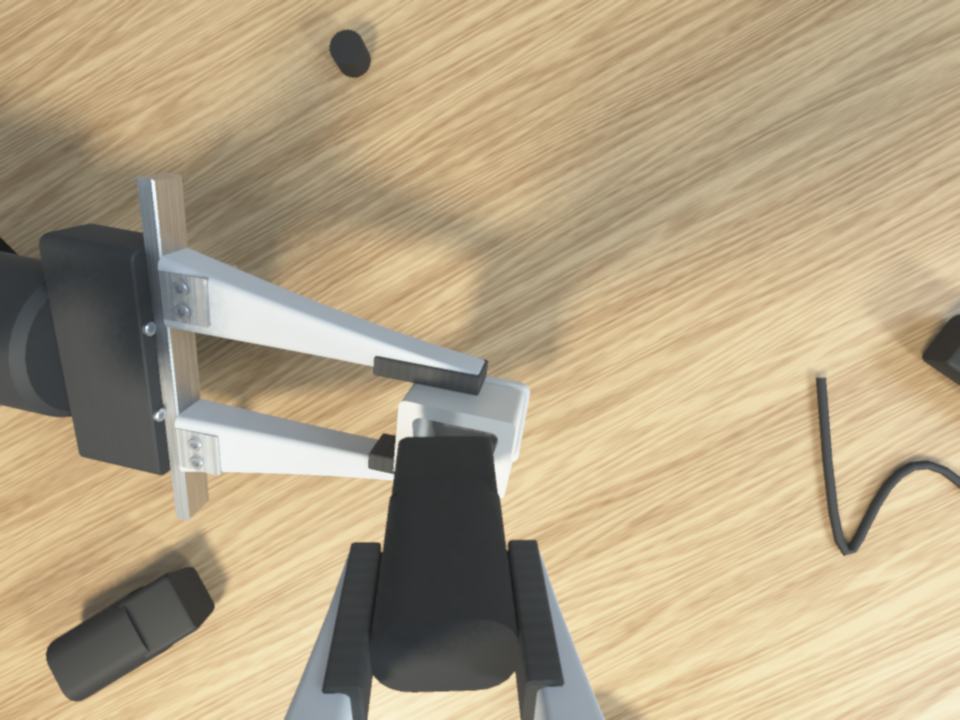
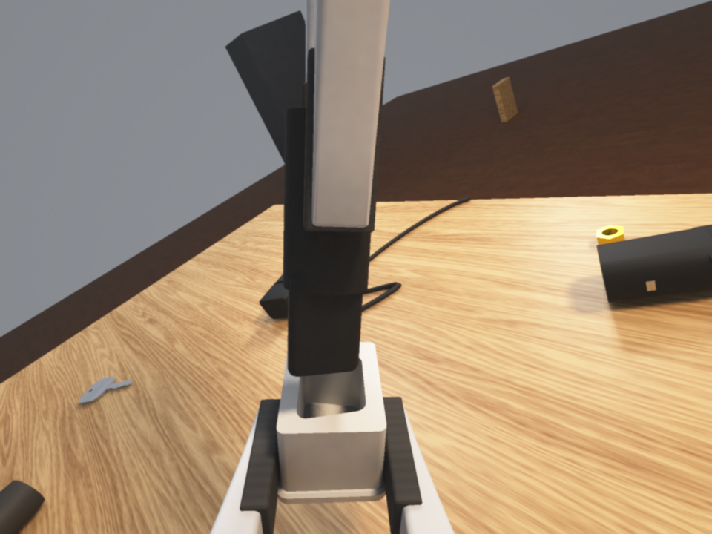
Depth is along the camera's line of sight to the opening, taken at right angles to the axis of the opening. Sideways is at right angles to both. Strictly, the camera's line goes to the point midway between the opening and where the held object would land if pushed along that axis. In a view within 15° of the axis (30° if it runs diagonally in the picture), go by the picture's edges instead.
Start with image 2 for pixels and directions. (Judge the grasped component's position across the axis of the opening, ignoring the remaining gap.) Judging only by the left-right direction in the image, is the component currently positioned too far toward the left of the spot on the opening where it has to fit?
Yes
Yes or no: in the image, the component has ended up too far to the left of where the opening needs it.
Yes
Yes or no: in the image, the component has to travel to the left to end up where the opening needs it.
No
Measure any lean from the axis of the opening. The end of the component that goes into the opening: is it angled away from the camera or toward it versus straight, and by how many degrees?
Toward the camera, 14°
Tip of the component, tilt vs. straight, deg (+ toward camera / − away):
14°
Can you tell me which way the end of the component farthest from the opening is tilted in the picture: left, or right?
Right
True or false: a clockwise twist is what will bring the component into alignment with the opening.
True
